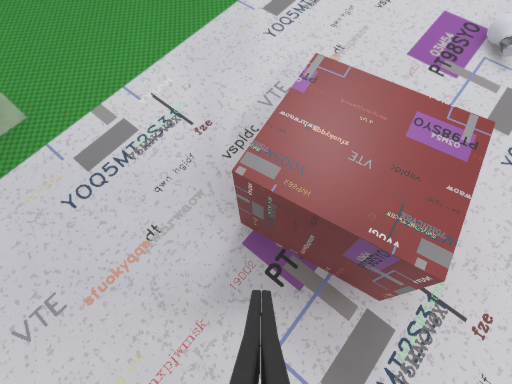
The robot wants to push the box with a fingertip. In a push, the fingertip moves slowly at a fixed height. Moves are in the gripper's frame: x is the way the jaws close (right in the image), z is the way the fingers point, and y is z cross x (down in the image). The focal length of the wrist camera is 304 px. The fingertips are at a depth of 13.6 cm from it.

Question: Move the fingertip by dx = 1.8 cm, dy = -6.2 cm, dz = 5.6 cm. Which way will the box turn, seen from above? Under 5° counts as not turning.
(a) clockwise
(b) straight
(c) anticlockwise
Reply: a

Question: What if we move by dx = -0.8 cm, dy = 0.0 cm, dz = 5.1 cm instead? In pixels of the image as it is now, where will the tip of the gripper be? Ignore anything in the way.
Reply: (248, 255)

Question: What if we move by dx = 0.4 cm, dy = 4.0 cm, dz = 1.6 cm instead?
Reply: (268, 354)
